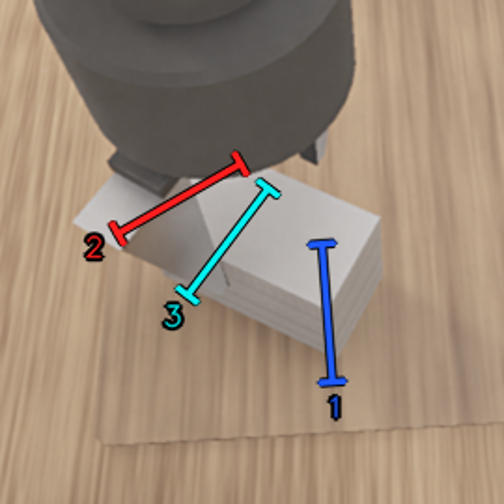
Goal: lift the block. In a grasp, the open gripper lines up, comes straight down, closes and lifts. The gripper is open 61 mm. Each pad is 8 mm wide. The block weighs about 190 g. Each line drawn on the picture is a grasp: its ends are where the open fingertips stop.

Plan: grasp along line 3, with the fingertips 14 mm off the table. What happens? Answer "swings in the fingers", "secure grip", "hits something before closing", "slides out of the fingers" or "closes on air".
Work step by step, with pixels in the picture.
Open fingertips: (187, 295) and (268, 188)
Way in: clear.
The fingers overlap it by 42 mm from their tips.
Width at the pads: 43 mm
Once gripped, the pads press on it head-on.
Weight: about 190 g
Center of mass: (264, 248), 21 mm horizontally from the middle of where it's gripped
The pads can hold that.
Answer: secure grip
